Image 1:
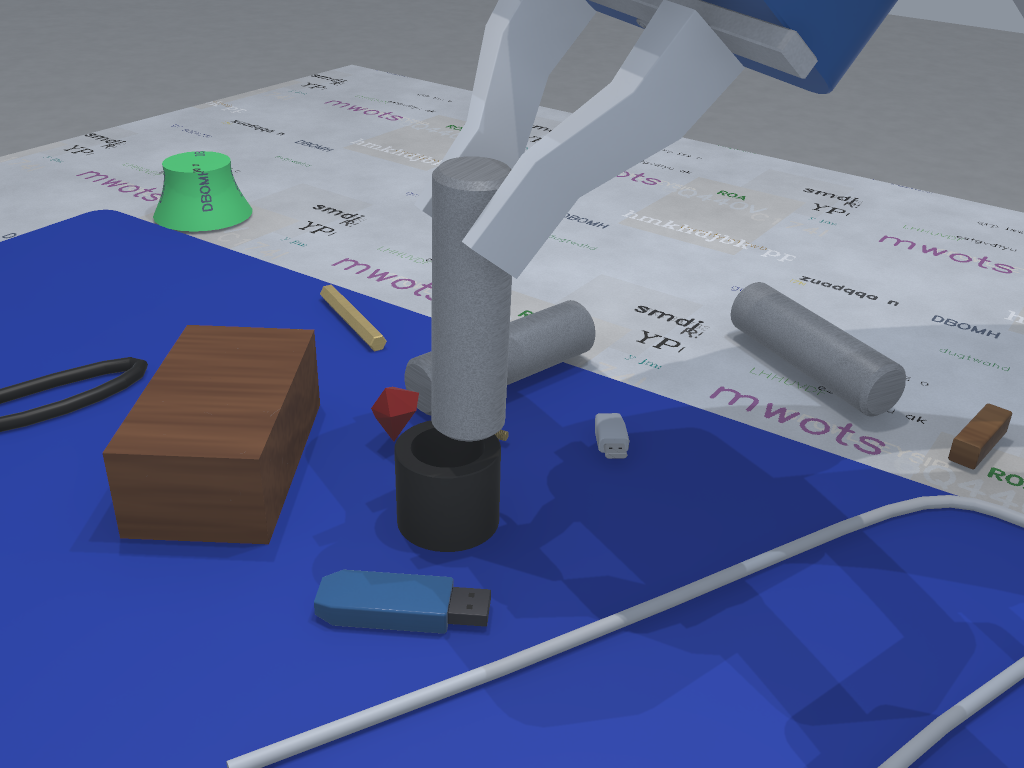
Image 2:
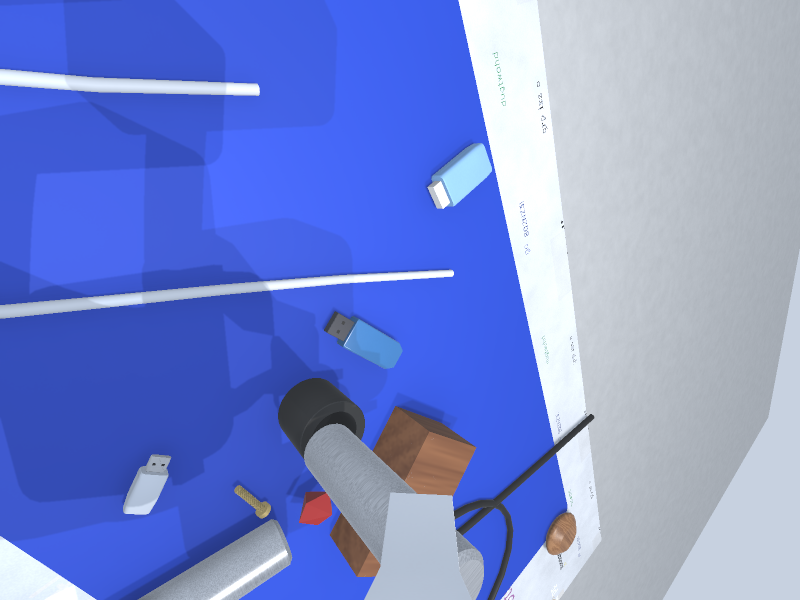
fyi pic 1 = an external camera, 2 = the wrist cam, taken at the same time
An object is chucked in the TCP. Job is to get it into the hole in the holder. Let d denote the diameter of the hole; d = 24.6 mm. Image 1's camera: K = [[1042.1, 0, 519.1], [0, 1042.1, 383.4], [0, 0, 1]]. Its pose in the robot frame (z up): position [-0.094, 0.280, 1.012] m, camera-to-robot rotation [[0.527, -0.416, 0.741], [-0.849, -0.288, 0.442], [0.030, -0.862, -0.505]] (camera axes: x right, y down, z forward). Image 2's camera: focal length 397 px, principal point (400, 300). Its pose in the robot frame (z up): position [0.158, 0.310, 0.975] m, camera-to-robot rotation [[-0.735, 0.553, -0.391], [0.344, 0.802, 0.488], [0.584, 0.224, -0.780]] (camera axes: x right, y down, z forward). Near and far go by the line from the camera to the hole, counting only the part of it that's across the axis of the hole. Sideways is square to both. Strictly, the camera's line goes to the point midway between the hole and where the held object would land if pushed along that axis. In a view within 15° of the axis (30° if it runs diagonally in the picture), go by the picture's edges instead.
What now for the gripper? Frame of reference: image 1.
Move the object 7 mm left and 3 mm to the near side. Then guide it straight in.
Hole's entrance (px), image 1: (447, 446)
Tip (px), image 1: (468, 423)
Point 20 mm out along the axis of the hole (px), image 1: (447, 394)
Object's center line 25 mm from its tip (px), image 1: (469, 358)
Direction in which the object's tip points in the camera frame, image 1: [-0.05, 0.85, 0.53]
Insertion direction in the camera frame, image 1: [-0.03, 0.86, 0.51]
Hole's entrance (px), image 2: (334, 435)
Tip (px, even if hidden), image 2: (327, 446)
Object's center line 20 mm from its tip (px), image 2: (347, 469)
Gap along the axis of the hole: 7 mm
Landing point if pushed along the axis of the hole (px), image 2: (320, 439)
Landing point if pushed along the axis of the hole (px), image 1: (468, 441)
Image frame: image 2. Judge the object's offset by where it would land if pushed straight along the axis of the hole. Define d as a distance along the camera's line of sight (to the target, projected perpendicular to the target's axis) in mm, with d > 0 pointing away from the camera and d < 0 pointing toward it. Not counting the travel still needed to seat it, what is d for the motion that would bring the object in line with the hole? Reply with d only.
4
